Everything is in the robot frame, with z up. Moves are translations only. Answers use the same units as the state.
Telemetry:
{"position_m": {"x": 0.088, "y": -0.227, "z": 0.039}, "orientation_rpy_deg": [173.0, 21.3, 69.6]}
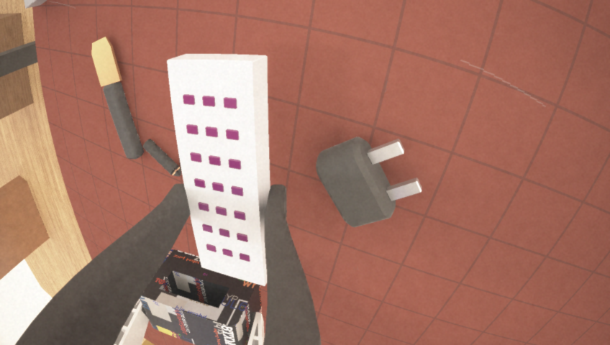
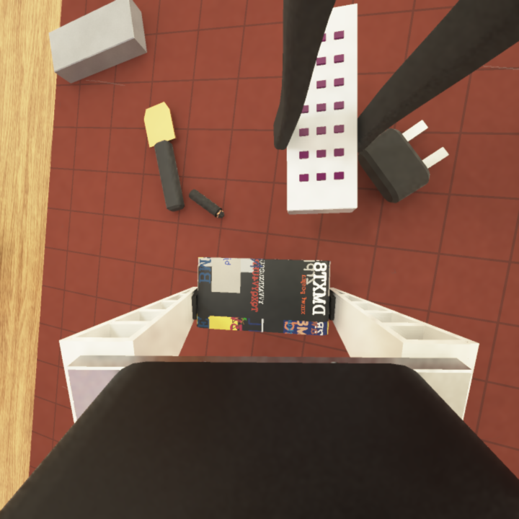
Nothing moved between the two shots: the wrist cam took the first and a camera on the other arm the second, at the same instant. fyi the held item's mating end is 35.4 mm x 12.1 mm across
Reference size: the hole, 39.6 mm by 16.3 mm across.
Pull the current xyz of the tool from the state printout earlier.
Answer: {"x": 0.088, "y": -0.227, "z": 0.039}
